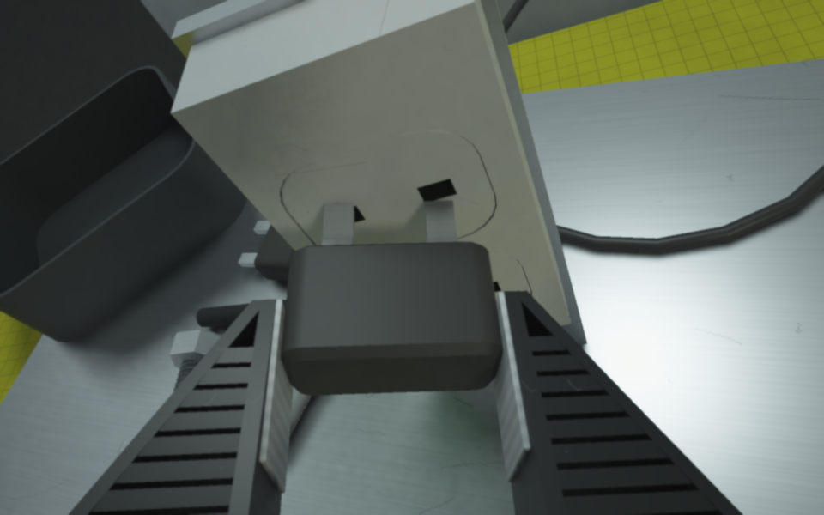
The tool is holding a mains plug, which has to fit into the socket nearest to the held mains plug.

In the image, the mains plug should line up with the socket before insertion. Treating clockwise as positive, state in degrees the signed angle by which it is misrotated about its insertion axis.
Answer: +21°
